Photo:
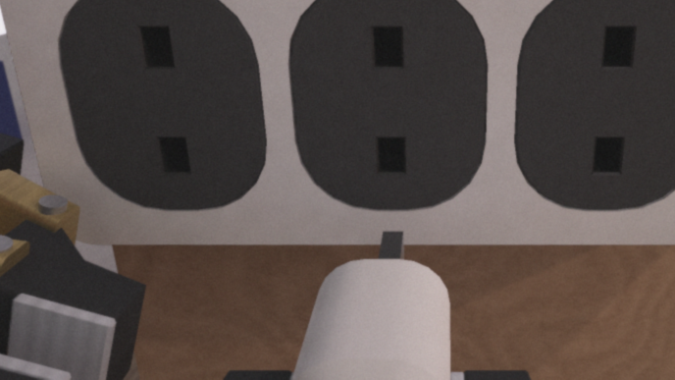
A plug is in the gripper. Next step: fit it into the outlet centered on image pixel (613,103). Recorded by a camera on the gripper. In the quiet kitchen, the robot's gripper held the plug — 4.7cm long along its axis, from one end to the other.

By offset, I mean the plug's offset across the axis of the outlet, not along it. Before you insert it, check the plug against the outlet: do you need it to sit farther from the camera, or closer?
Closer
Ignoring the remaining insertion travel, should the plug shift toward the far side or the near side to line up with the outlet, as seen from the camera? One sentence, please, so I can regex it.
It should shift toward the near side.
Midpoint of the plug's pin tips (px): x=395, y=290
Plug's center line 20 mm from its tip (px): x=387, y=360
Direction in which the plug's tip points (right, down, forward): [0.00, -0.35, 0.94]
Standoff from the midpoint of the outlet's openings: 6.5 mm
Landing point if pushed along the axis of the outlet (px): x=397, y=272
